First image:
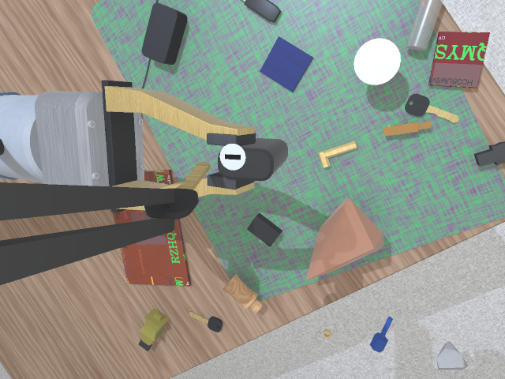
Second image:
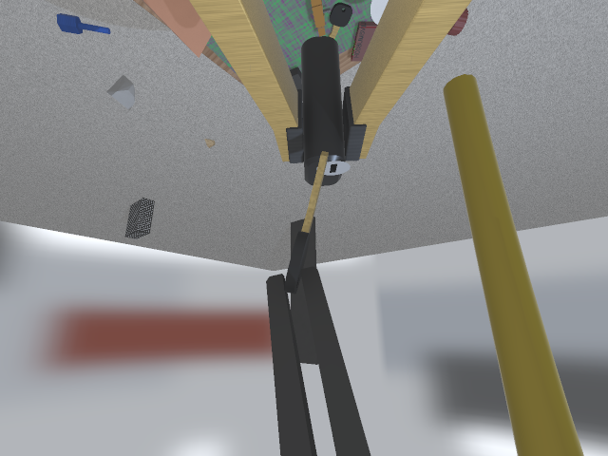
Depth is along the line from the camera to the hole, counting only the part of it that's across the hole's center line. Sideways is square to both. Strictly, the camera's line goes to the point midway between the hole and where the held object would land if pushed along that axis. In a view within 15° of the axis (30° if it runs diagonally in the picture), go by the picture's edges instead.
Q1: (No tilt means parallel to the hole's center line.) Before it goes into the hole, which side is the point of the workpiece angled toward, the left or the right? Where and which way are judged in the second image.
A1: It's angled toward the right.

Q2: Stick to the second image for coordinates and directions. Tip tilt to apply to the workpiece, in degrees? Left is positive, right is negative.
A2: +15°

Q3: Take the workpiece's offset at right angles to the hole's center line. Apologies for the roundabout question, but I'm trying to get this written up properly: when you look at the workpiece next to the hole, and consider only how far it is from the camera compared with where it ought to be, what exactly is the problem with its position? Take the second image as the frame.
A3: It's too close to the camera

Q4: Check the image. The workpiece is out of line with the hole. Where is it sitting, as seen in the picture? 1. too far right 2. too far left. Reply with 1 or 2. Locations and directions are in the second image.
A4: 2
